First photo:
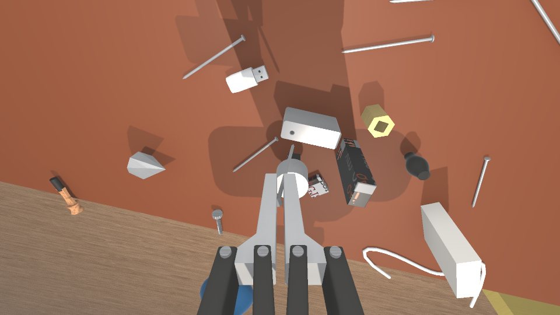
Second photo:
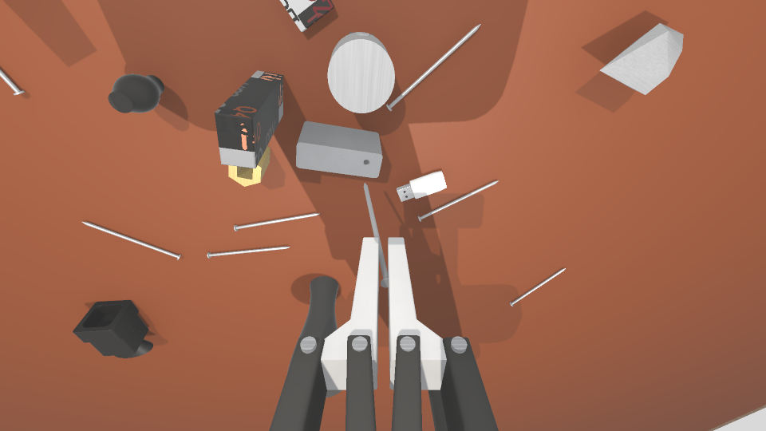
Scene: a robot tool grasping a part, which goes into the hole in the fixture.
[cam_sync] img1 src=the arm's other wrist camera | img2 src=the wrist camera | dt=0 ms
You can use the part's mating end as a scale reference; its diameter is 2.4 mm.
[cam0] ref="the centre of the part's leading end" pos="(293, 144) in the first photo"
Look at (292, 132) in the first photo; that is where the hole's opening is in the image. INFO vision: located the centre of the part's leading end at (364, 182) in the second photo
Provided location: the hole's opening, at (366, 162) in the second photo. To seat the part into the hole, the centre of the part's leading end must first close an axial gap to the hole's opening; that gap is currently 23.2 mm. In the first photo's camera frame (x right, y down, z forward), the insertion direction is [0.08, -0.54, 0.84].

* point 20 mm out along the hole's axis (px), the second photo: (367, 178)
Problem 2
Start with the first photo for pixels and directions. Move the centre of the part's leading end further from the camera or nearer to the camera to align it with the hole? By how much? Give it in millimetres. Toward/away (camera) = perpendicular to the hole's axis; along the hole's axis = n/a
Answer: further, 1.0 mm
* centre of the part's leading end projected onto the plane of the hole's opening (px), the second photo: (363, 164)
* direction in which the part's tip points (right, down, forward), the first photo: [0.17, -0.49, 0.86]
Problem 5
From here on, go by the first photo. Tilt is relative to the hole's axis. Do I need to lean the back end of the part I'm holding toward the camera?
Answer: No.
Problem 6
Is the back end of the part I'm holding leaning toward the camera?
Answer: Yes.
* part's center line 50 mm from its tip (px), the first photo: (284, 178)
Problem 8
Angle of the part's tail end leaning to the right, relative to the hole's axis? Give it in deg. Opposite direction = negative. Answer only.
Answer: -5.3
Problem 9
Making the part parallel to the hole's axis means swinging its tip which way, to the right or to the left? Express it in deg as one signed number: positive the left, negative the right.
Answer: 5.3
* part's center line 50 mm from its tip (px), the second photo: (378, 242)
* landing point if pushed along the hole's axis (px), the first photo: (294, 132)
